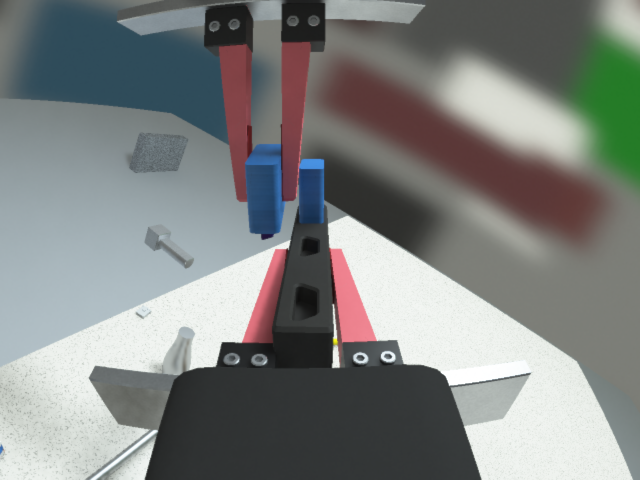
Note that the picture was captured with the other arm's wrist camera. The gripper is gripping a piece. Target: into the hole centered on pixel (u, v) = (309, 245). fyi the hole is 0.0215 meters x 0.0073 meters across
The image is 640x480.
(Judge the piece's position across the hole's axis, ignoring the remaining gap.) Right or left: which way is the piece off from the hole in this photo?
It's off to the left.

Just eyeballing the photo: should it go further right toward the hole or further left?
It should go further right.

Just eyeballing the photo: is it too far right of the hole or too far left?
It's too far left.

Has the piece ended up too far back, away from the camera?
Yes

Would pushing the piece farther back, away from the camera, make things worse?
Yes

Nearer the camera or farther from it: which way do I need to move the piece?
Nearer the camera.

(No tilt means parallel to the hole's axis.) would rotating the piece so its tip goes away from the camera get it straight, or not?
no

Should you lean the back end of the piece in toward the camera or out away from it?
away

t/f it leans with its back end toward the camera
true
